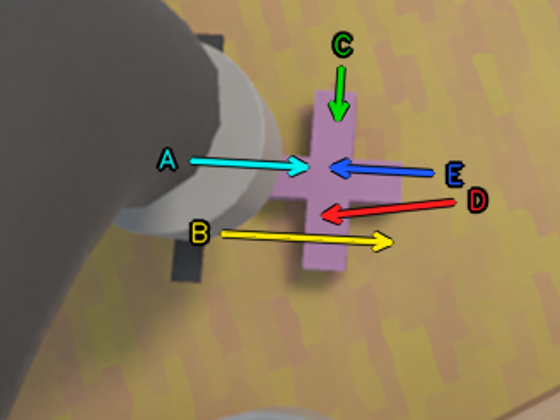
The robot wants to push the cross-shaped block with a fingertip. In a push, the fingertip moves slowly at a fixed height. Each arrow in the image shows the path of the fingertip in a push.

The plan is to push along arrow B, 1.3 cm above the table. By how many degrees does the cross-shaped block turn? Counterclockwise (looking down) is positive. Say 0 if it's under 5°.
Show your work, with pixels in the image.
The push goes from (223, 233) to (389, 242).
In the image, it goes mostly right.
The center of mass is at (331, 181).
The push's line passes below the center of mass.
Pushing right, below the center of mass, turns it counterclockwise.
Answer: 51
